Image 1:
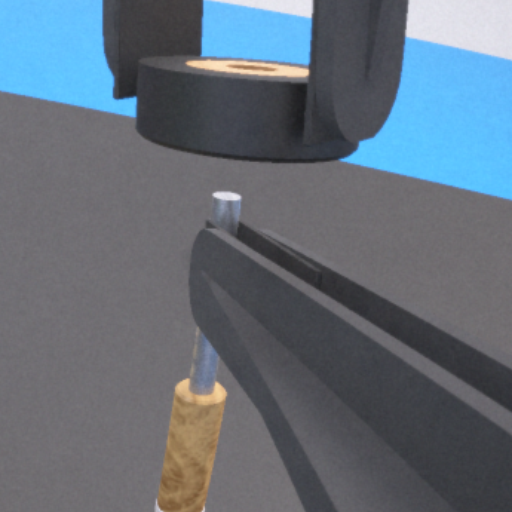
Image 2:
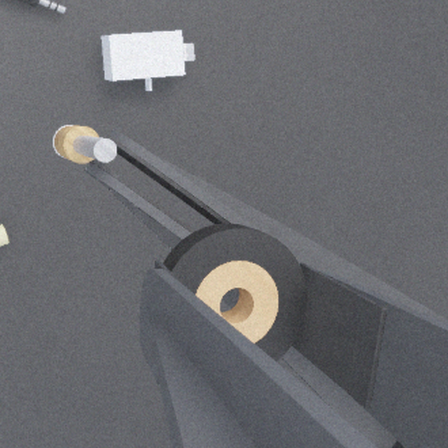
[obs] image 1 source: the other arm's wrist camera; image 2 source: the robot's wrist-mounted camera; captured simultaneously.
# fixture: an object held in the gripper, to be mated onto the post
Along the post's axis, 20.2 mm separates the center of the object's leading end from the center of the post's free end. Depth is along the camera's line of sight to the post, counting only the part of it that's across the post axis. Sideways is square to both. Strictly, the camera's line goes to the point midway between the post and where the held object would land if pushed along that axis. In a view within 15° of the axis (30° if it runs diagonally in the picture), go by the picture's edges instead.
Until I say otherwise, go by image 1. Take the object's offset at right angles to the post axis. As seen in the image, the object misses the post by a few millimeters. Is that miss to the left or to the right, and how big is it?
To the right, 2.4 mm
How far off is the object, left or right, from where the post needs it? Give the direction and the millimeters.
2.4 mm right
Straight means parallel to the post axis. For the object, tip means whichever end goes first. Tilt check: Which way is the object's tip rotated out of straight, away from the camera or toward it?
The tip is rotated 2° toward the camera.
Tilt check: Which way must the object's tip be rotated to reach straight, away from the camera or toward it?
The tip must be rotated 2° away from the camera.
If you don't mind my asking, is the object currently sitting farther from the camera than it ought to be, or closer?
closer
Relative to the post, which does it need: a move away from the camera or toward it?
away
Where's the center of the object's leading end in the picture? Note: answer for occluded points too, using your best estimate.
(246, 139)
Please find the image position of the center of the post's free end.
(227, 196)
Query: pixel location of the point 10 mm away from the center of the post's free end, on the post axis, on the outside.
(232, 147)
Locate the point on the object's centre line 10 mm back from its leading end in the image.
(251, 70)
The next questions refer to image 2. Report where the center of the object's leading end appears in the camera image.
(223, 295)
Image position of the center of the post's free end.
(105, 150)
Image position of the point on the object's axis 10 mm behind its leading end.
(236, 305)
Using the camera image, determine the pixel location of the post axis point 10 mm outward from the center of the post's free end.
(112, 152)
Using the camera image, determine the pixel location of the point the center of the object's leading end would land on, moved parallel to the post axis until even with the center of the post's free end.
(199, 277)
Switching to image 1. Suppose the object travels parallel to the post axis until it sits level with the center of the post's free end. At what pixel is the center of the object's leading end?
(231, 269)
